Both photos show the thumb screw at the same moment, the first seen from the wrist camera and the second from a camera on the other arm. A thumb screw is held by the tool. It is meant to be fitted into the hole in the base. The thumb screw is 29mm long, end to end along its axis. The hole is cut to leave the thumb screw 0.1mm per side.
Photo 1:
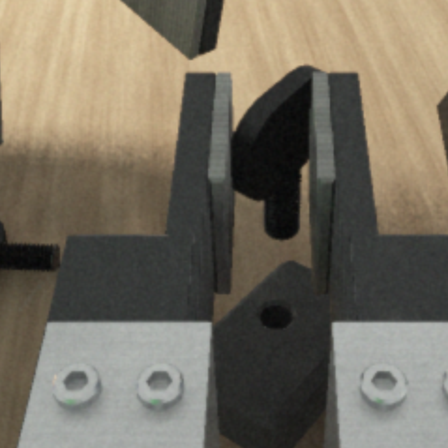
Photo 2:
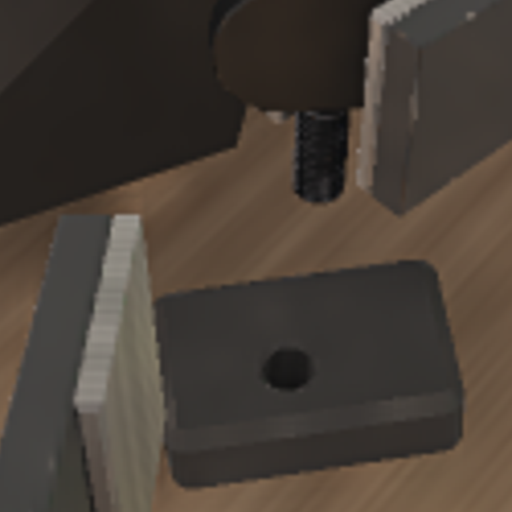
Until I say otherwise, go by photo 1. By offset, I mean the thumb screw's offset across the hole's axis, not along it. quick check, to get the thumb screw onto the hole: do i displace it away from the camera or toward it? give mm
away from the camera, 7 mm
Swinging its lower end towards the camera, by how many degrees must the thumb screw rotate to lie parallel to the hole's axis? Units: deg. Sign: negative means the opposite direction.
7
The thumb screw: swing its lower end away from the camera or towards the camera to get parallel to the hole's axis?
towards
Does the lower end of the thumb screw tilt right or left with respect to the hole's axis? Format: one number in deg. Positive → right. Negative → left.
0
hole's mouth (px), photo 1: x=276, y=314
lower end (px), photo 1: x=281, y=228
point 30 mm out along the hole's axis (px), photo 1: x=278, y=185
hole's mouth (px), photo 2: x=288, y=366
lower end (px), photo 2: x=318, y=186
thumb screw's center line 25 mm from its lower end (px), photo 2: x=329, y=3
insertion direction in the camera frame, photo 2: [0.01, 0.59, 0.81]
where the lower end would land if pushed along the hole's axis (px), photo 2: x=328, y=327
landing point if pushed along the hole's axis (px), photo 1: x=279, y=343
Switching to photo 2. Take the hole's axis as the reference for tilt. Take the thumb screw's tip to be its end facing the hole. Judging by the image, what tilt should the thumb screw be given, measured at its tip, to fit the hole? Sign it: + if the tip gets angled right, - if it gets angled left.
6°
